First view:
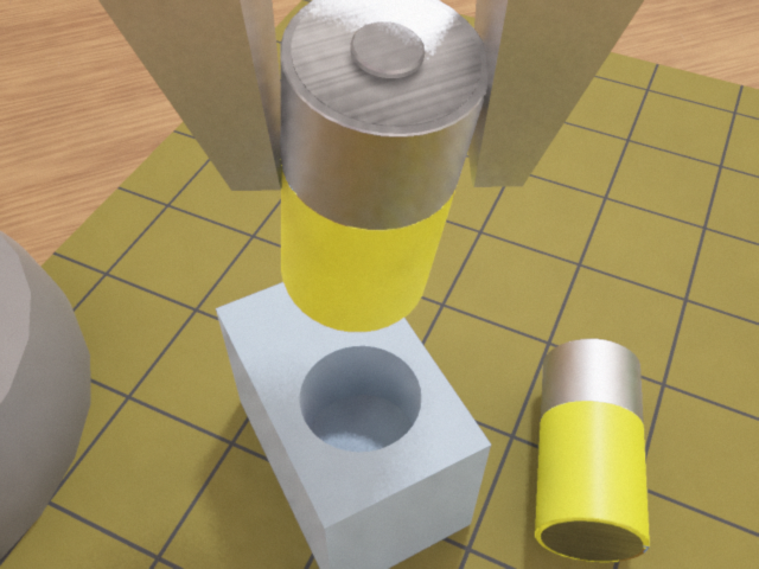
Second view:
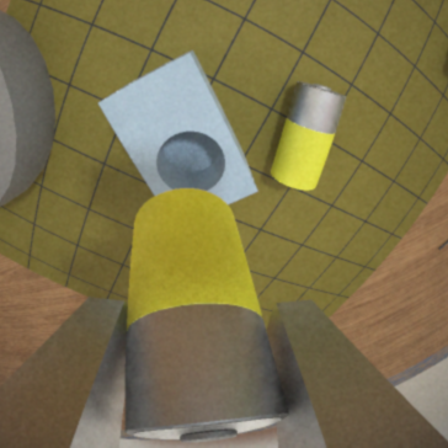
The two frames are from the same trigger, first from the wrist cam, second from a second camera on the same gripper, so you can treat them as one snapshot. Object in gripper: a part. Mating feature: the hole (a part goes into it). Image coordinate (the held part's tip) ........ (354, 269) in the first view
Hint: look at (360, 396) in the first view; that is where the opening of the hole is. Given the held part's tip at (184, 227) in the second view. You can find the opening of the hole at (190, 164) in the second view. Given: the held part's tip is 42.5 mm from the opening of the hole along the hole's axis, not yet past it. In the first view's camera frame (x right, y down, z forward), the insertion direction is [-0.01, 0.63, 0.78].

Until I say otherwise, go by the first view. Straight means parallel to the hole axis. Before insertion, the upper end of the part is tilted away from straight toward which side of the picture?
Right

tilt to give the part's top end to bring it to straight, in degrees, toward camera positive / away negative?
-8°

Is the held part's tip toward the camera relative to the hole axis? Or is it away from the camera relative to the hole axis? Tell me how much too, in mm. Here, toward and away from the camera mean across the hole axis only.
away, 0.9 mm

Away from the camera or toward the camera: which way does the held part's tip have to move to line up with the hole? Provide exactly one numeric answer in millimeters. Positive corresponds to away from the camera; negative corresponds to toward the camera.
-0.9
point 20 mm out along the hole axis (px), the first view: (359, 344)
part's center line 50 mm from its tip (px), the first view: (387, 53)
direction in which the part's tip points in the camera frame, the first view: [-0.11, 0.51, 0.85]
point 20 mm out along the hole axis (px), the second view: (189, 188)
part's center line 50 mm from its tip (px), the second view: (208, 432)
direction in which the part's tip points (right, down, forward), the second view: [-0.11, -0.50, 0.86]
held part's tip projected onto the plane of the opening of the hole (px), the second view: (189, 162)
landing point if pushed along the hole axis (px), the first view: (358, 392)

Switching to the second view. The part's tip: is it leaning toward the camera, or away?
toward

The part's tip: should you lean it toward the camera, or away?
away

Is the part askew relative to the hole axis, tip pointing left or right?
left

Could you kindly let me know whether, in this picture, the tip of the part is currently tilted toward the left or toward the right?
The tip is tilted toward the left.
